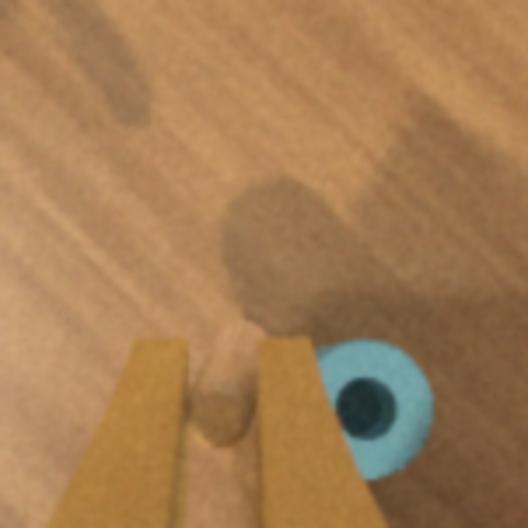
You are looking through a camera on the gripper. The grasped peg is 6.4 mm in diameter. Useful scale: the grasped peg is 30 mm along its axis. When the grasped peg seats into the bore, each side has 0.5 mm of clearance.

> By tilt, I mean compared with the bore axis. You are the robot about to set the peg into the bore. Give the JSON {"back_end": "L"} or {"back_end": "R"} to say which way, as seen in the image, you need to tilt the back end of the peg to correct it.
{"back_end": "R"}
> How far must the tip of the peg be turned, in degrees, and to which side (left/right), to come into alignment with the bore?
9 degrees, left
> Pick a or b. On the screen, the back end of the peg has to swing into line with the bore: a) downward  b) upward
b
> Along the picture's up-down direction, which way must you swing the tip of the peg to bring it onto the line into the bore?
Downward
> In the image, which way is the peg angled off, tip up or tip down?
Tip up
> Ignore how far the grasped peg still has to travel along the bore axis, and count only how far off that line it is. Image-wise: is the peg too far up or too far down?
Too far up
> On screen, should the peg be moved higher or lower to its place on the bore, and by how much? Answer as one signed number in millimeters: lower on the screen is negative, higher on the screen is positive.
-7 mm
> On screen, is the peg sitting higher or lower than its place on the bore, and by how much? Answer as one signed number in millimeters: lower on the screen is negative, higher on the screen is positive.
+7 mm
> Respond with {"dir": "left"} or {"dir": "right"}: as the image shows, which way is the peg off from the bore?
{"dir": "left"}
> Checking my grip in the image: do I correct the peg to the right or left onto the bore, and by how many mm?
Right, 15 mm
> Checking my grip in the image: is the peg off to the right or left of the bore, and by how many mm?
Left, 15 mm
